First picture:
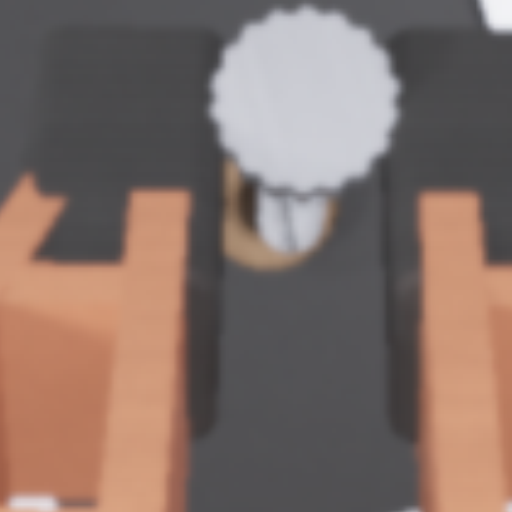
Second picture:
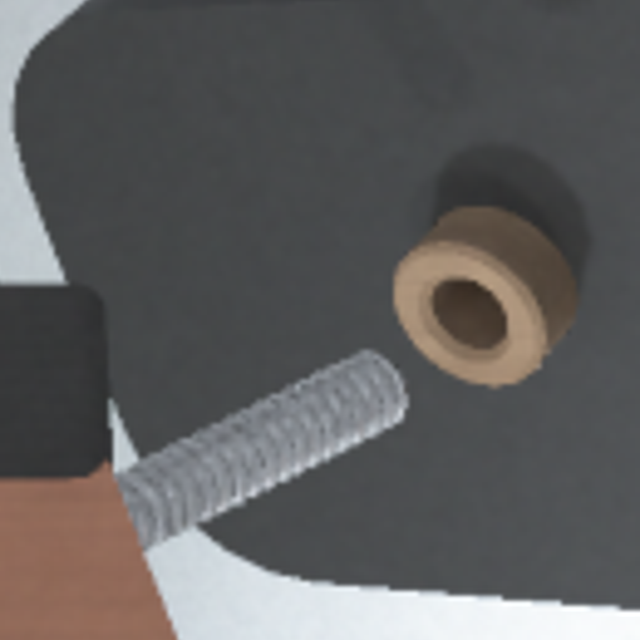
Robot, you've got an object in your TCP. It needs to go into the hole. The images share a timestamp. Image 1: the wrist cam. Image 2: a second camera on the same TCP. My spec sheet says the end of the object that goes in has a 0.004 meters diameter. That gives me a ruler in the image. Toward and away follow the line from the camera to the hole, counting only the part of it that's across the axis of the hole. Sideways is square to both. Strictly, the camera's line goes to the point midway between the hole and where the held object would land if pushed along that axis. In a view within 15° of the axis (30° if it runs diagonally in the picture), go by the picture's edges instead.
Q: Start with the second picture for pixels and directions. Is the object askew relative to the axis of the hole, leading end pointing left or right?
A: right
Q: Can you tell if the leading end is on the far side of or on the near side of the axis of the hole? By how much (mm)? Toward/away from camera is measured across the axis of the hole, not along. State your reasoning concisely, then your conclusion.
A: Leading end at (381, 386), hole at (464, 318)
Gap along the axis ≈ 9.6 mm
Pushed straight in, it lands at (475, 281)
Its miss has a component of 35.7 px to the near side
Scale that way ≈ 14.01 px/mm
Offset = 35.7 / 14.01 = 2.5 mm
So: near side, 2.5 mm
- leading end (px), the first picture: (290, 223)
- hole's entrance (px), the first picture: (267, 203)
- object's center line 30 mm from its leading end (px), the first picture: (303, 112)
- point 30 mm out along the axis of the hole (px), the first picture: (202, 234)
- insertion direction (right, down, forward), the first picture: [0.13, 0.02, 0.99]
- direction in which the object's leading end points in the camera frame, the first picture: [0.00, 0.28, 0.96]
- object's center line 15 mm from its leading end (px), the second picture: (155, 499)
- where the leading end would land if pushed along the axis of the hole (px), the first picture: (307, 213)
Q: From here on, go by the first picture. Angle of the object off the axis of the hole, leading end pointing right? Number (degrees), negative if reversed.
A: -8
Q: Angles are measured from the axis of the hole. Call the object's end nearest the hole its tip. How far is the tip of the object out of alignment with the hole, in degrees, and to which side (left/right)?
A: 8 degrees, left
